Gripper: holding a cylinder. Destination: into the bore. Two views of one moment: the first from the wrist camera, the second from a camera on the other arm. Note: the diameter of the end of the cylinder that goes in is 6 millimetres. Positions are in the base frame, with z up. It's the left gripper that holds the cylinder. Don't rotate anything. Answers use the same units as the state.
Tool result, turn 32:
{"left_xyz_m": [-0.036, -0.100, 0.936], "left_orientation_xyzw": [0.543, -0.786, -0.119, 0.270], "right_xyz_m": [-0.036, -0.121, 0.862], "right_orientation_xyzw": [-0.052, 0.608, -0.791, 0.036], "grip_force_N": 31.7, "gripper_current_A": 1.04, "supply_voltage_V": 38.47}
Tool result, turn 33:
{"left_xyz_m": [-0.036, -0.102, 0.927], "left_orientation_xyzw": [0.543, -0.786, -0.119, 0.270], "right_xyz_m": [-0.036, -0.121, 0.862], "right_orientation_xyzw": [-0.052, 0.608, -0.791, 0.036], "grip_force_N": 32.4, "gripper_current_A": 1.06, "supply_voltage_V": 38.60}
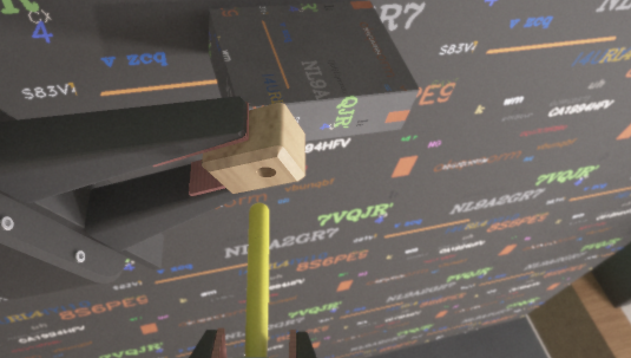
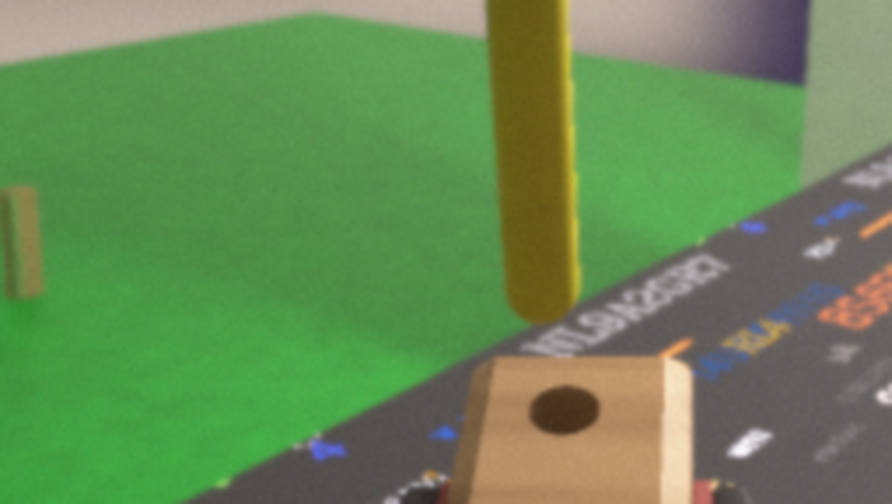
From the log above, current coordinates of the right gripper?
[-0.036, -0.121, 0.862]
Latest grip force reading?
32.4 N
